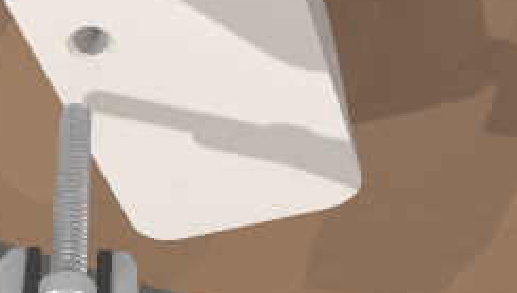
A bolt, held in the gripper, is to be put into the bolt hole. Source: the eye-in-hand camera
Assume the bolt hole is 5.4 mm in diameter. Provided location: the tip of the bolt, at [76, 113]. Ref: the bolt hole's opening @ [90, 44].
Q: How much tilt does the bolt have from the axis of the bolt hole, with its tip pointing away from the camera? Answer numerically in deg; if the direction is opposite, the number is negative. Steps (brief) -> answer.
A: If it were straight, the bolt would be seen about 45° from end-on
It's seen about 43° from end-on
Its back end leans 45 - 43 = 2° closer to the camera, so its tip points farther from the camera
So: 2

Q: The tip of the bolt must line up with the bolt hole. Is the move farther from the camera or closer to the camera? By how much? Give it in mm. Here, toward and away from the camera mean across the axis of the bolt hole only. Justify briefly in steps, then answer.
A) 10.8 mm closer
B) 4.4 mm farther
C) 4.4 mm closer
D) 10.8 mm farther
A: Tip at [76, 113], bolt hole at [90, 44]
Gap along the axis ≈ 3.9 mm
Pushed straight in, it lands at [77, 96]
Its miss has a component of 51.9 px farther from the camera
Scale that way ≈ 4.8 px/mm
Offset = 51.9 / 4.8 = 10.8 mm
So: A
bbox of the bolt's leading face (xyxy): [60, 102, 91, 125]
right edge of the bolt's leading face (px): [91, 114]
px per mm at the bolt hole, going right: 6.7
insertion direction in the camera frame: [0.05, -0.71, 0.70]
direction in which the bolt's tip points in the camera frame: [0.04, -0.68, 0.73]
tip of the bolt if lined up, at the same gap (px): [90, 62]
